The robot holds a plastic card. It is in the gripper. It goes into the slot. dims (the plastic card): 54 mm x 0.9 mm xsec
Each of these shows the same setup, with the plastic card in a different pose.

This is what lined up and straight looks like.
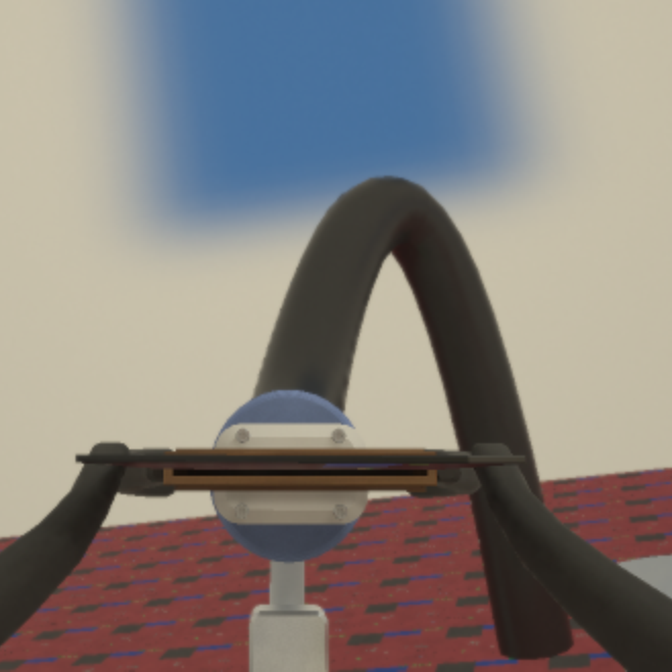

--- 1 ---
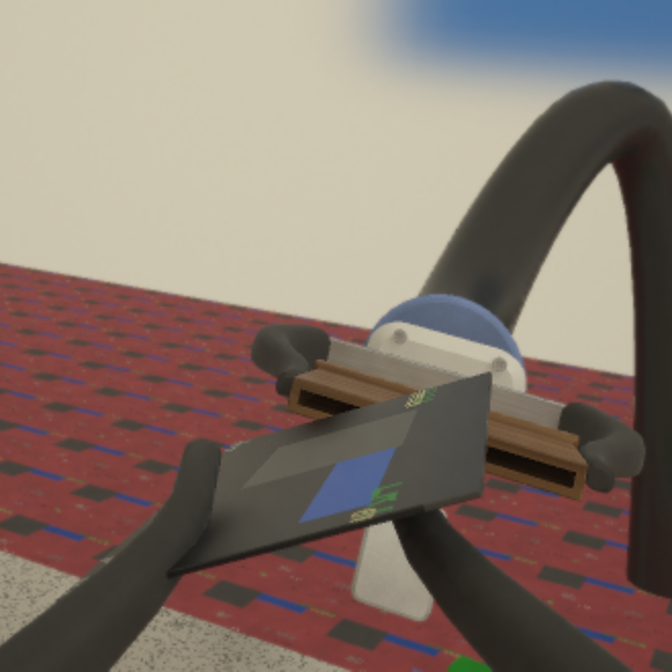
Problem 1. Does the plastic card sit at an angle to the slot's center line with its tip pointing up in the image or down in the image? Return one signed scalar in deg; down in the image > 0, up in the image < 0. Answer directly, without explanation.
-6
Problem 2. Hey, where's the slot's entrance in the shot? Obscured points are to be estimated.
(432, 437)

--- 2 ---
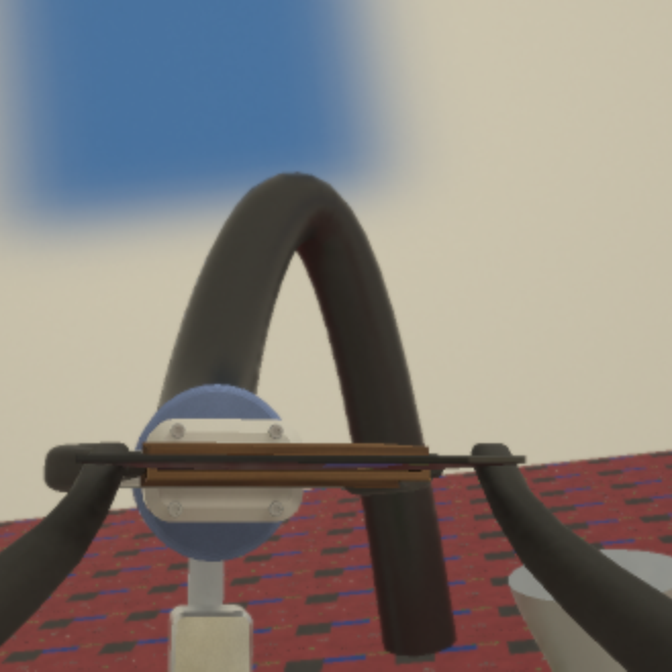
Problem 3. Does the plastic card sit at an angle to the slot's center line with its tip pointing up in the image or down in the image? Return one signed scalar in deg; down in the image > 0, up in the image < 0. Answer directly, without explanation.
0
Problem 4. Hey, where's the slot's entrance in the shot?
(290, 462)

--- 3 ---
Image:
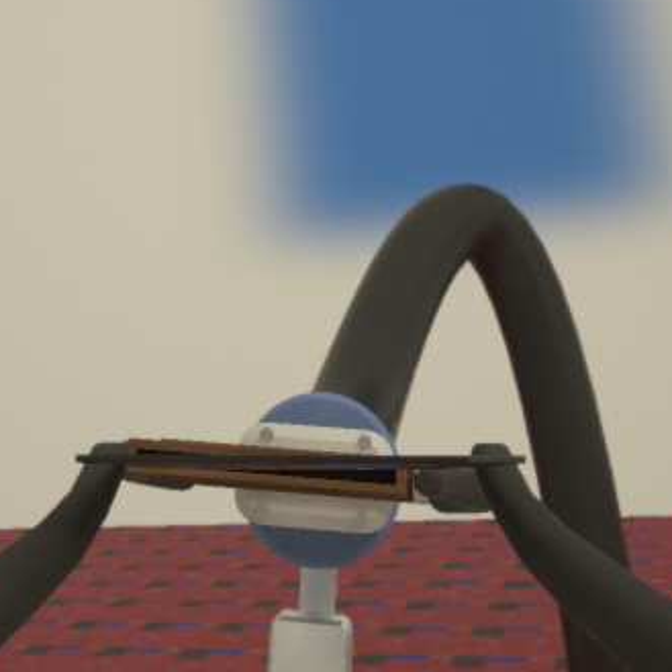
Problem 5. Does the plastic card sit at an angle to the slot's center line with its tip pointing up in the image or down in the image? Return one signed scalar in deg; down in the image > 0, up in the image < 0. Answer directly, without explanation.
-1
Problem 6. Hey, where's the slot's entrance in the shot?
(263, 466)

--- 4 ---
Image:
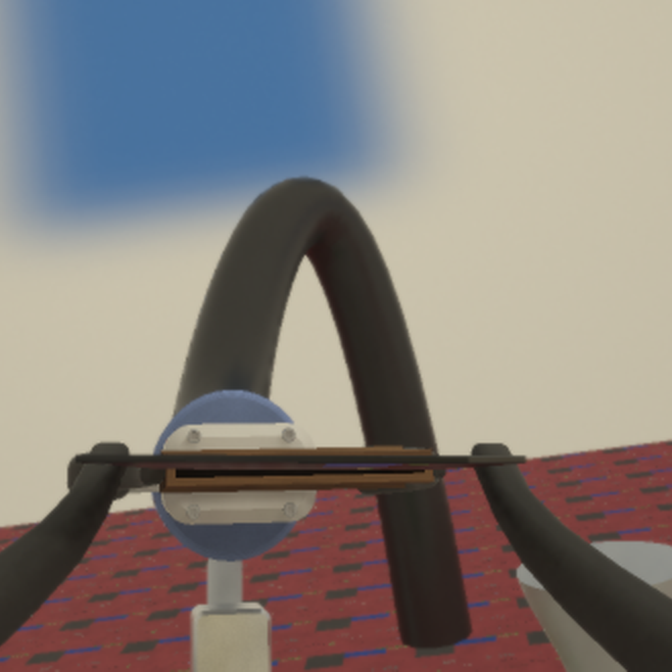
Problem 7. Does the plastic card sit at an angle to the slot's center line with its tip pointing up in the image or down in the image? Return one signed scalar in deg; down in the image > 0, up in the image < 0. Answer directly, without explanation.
0
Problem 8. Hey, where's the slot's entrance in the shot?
(301, 468)

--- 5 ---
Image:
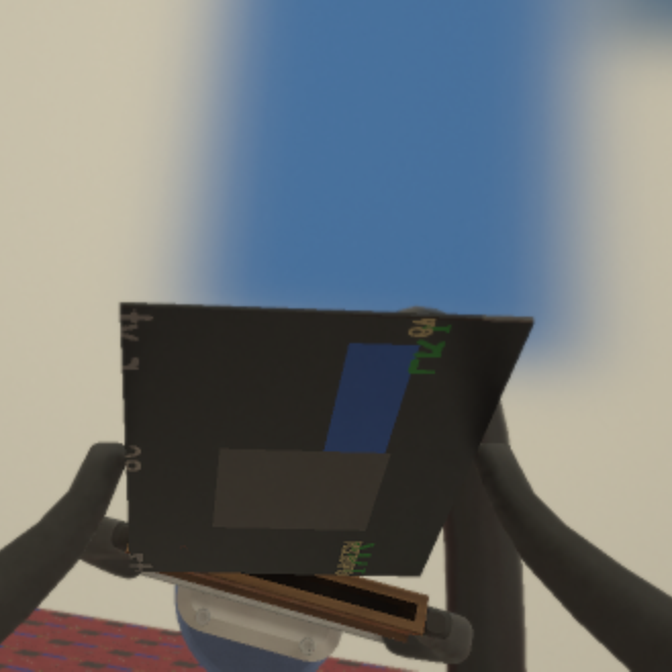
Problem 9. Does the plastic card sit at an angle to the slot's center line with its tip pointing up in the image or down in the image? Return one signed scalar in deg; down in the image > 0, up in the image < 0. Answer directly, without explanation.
19
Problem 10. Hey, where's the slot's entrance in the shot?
(276, 573)
